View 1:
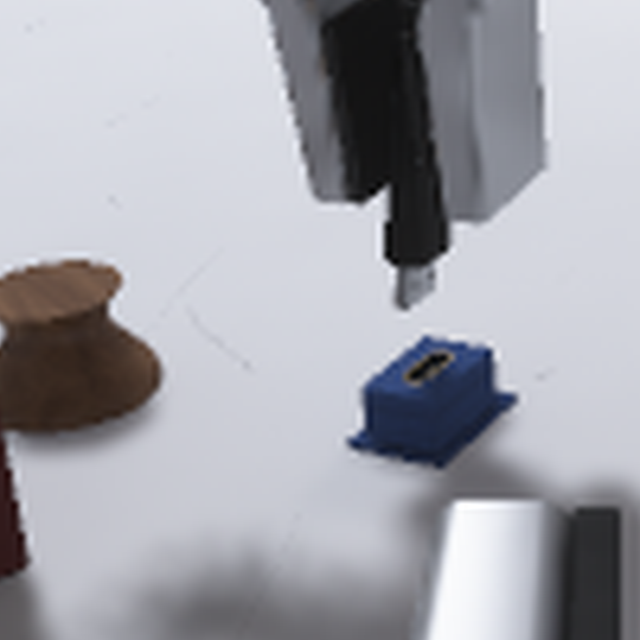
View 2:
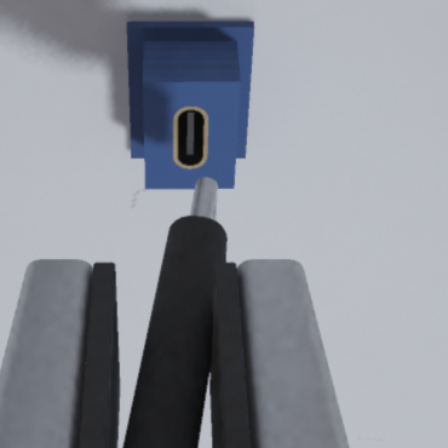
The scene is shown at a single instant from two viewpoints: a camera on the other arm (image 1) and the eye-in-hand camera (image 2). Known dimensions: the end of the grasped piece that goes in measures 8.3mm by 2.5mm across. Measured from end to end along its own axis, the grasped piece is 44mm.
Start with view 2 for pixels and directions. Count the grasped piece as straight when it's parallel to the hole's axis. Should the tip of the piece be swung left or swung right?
It should be swung left.

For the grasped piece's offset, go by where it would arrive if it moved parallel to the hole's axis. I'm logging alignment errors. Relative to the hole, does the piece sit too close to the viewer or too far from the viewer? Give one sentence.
It sits too far from the viewer.

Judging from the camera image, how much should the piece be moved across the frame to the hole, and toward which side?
1.6 mm toward the left
